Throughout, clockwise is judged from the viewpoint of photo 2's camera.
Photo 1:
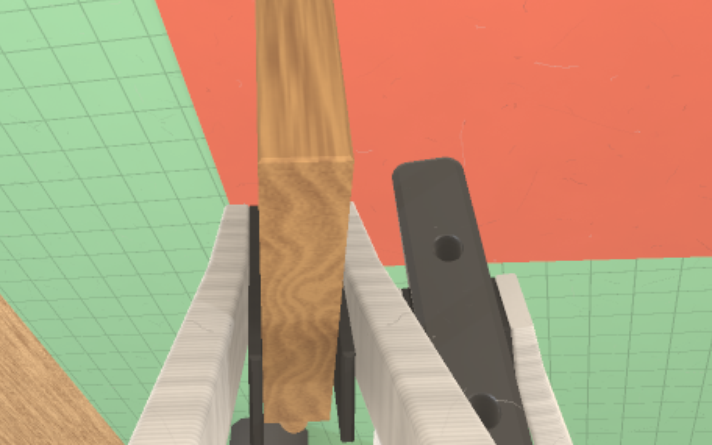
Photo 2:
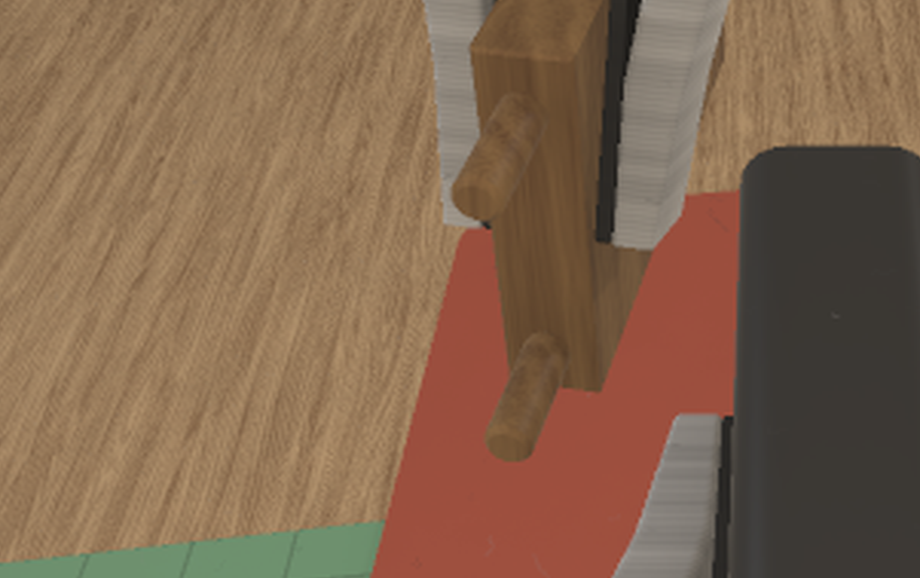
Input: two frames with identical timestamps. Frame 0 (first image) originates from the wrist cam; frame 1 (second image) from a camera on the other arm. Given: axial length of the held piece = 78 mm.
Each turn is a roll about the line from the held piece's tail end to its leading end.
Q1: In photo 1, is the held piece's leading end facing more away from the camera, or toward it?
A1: away
